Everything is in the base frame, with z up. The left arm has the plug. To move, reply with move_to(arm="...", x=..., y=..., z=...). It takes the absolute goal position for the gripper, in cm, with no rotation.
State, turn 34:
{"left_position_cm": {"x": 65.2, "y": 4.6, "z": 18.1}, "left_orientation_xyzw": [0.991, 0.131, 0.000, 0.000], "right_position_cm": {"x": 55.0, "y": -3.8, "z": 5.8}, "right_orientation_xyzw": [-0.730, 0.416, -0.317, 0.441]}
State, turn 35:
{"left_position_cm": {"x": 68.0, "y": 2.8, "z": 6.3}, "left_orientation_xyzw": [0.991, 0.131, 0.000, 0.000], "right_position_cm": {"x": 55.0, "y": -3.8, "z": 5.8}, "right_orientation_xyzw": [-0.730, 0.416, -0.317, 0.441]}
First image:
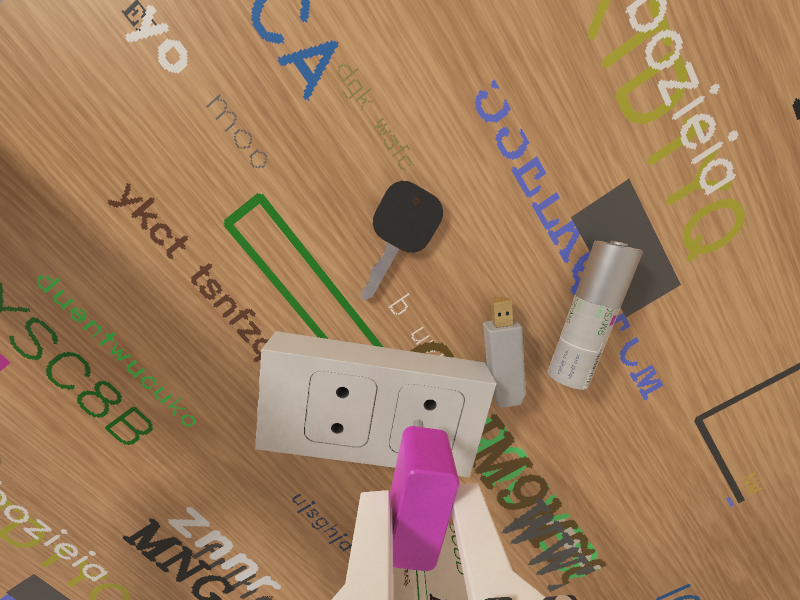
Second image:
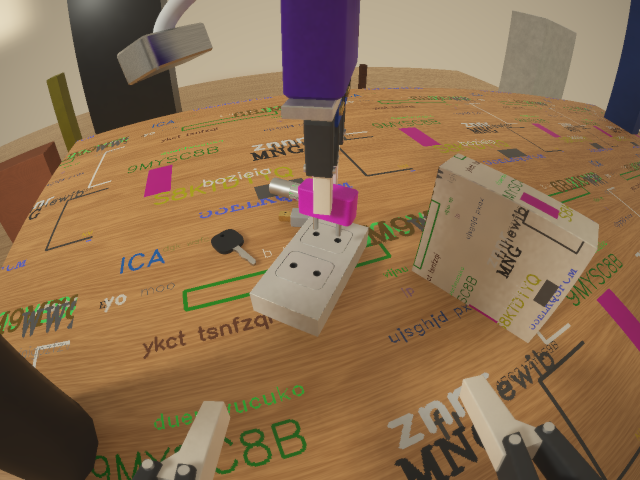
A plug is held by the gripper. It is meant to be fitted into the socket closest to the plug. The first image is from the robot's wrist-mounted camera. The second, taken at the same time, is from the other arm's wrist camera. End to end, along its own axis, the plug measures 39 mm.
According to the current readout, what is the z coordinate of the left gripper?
6.3 cm
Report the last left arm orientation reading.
[0.991, 0.131, 0.000, 0.000]
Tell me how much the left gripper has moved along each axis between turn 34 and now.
{"x": 2.8, "y": -1.8, "z": -11.8}
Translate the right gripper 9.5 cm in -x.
move_to(arm="right", x=45.5, y=-3.8, z=5.8)
